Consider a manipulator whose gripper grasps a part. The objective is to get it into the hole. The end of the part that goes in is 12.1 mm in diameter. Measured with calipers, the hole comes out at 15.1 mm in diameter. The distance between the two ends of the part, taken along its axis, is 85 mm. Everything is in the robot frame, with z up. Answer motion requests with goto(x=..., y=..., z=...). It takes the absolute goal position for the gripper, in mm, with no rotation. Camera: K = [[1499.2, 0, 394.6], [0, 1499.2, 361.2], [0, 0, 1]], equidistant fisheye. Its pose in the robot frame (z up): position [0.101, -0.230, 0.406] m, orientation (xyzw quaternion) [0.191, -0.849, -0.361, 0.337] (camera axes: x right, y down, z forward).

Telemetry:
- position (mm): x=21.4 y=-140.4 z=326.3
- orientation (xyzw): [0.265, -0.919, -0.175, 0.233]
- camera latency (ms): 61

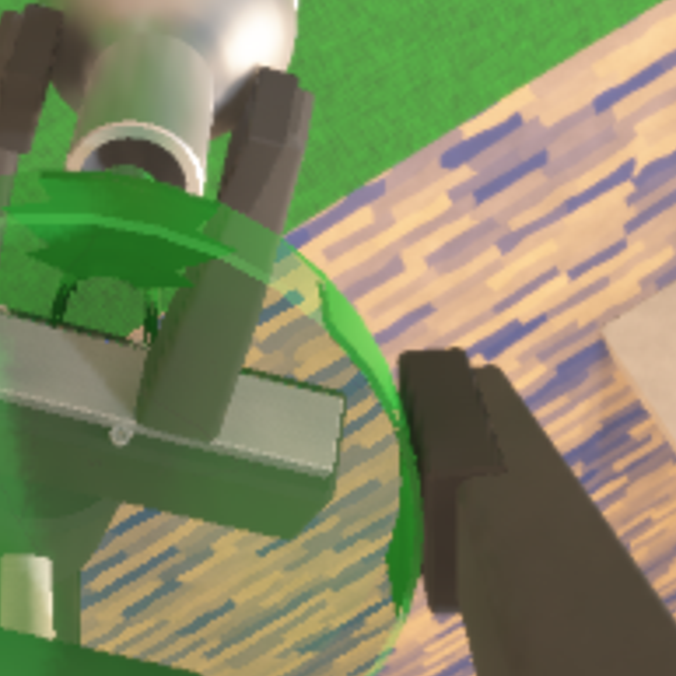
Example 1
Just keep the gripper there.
goto(x=21.4, y=-140.4, z=326.3)

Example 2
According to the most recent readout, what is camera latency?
61 ms

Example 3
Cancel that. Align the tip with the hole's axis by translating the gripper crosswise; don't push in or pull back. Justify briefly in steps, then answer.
Now at x=21.4 y=-140.4 z=326.3
Move by x=-1.0 y=1.3 z=0.5
x: 21.4 - 1.0 = 20.4
y: -140.4 + 1.3 = -139.1
z: 326.3 + 0.5 = 326.8
Final answer: goto(x=20.4, y=-139.1, z=326.8)
